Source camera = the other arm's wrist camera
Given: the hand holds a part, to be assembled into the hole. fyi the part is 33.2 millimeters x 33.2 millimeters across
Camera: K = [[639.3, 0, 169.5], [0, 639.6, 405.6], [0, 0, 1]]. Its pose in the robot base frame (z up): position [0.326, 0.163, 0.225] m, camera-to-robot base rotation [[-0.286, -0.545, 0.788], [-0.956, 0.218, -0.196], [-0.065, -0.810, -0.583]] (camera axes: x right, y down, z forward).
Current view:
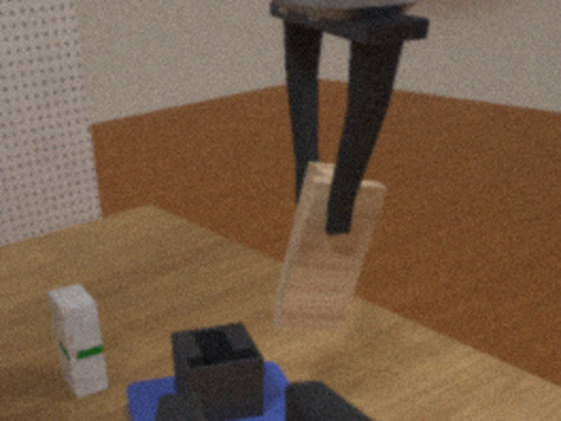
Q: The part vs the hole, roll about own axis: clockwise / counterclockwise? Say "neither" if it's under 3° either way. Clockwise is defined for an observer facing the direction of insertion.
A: neither

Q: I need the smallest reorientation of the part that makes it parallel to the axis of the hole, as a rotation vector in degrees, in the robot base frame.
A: [-11, 2, 0]

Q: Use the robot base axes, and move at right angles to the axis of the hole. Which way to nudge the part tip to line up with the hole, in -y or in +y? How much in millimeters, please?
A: +y, 43.0 mm

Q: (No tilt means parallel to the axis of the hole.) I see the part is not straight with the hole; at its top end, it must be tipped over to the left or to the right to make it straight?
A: It must be tipped to the left.

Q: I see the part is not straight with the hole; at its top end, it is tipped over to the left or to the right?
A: It is tipped to the right.

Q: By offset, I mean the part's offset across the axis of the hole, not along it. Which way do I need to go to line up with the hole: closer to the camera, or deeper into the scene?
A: Closer to the camera.

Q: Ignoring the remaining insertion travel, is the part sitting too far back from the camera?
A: Yes.

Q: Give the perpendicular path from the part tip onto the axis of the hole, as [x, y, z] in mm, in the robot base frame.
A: [4.4, 43.0, 0.0]

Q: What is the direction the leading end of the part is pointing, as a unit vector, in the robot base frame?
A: [0.04, 0.20, -0.98]
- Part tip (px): (297, 315)
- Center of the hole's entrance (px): (215, 344)
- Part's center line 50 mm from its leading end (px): (324, 218)
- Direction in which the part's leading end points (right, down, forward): [-0.14, 0.81, 0.56]
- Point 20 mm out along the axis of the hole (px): (214, 309)
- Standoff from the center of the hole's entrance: 9.8 mm
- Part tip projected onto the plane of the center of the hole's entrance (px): (296, 332)
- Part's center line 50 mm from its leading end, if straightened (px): (303, 218)
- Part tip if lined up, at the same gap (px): (215, 327)
